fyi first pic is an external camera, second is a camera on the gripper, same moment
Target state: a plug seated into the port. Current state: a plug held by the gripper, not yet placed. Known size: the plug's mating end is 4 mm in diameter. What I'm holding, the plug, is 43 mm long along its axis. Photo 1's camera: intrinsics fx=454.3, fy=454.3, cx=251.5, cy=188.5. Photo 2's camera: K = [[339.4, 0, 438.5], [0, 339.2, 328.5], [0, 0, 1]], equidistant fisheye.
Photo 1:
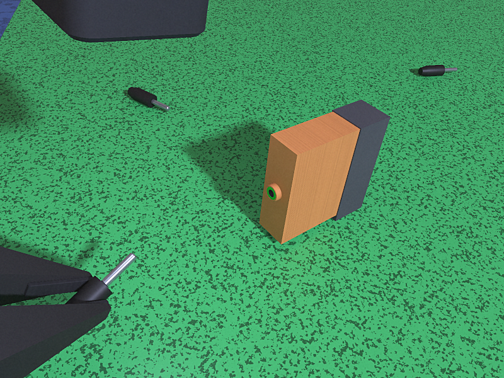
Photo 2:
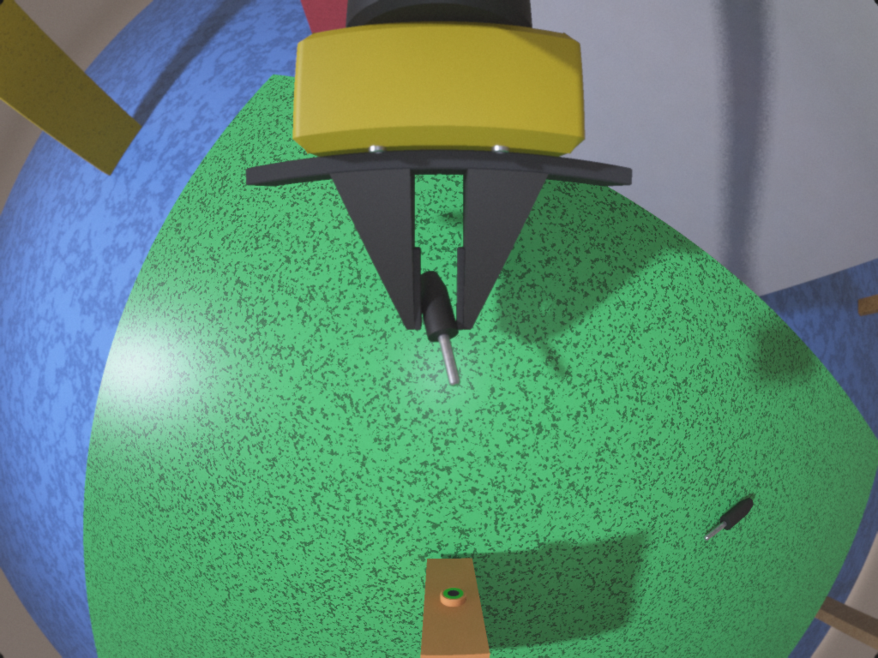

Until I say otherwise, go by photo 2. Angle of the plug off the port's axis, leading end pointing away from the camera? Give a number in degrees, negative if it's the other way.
-16
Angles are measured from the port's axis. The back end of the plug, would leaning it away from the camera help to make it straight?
No
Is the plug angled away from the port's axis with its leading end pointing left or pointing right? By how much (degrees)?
13 degrees right
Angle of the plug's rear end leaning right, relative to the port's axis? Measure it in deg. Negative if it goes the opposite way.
-13
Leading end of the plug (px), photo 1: (134, 255)
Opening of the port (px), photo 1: (271, 193)
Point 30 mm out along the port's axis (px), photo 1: (225, 213)
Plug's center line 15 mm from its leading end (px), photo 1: (108, 279)
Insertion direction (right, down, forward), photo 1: [0.79, -0.34, 0.50]
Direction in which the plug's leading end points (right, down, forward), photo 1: [0.64, -0.65, 0.41]
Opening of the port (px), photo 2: (453, 593)
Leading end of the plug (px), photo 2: (455, 385)
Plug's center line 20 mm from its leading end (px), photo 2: (442, 330)
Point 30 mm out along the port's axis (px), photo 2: (454, 527)
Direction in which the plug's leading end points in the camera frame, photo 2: [0.21, 0.89, -0.40]
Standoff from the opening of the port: 8.01 cm
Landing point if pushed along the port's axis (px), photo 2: (453, 593)
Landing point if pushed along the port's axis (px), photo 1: (271, 193)
